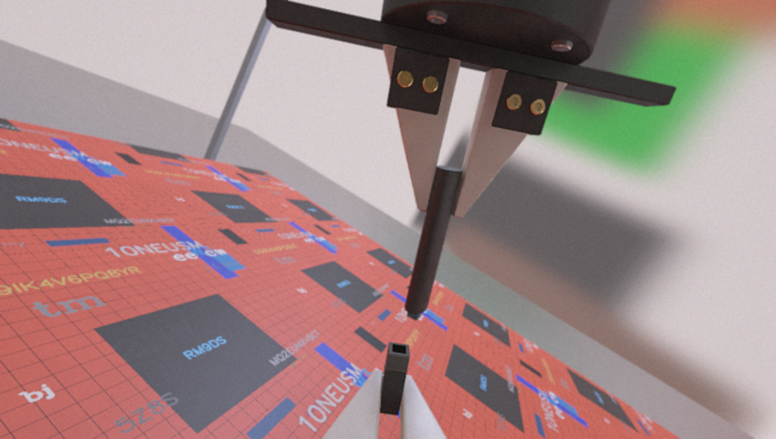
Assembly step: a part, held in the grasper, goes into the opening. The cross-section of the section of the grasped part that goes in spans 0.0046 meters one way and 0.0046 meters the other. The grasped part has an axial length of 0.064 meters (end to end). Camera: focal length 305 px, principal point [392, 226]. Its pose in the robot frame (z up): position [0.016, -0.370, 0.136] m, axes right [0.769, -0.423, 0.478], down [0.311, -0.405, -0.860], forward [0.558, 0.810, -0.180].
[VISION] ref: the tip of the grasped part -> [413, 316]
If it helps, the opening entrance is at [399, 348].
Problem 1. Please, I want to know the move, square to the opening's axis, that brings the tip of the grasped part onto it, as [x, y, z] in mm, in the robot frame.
[-17.1, -18.0, -2.3]
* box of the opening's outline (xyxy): [392, 343, 406, 354]
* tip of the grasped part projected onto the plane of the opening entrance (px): [413, 317]
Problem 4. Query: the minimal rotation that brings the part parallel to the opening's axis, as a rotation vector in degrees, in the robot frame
[-6, 2, -2]
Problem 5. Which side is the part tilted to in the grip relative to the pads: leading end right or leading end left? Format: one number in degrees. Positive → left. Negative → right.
0
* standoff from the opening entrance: 0.4 mm
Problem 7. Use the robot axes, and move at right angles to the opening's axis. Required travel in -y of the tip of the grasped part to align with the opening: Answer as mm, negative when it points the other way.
18.0
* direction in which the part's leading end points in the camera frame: [-0.18, 0.93, 0.31]
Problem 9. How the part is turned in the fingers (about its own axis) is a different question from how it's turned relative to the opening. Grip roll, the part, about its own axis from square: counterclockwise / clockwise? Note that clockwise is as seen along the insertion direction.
clockwise
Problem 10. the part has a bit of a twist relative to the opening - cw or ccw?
cw
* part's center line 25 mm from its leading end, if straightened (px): [424, 261]
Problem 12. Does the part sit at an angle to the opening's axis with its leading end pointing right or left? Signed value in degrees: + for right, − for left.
-2
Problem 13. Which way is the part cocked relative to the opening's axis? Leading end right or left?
left
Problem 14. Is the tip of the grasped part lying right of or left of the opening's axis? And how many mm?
3.1 mm right
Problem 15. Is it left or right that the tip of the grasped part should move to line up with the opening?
left
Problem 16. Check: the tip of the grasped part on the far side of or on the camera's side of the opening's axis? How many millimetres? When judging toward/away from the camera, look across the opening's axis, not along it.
24.7 mm to the far side
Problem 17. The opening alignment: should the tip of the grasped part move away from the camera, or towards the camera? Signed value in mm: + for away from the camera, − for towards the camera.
-24.7
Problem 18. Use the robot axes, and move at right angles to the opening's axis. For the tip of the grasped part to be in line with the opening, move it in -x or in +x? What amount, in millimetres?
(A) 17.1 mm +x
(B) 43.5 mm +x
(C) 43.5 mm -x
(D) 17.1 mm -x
D
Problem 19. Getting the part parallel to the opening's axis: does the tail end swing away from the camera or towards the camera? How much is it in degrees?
6° away
